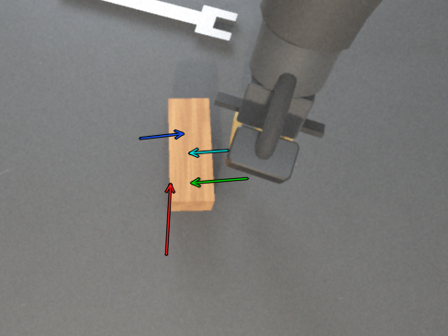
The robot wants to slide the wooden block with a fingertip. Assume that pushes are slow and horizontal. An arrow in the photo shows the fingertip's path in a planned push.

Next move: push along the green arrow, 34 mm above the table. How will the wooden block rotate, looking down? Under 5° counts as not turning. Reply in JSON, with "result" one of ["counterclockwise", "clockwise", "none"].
{"result": "clockwise"}
